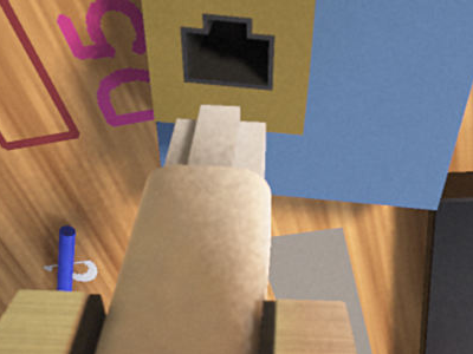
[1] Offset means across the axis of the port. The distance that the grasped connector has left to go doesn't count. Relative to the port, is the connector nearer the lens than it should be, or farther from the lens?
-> Farther
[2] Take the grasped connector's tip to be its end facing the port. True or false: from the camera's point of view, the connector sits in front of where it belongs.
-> False
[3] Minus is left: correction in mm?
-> -2.4 mm
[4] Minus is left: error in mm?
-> 2.4 mm
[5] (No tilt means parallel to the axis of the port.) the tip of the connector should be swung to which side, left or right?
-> right
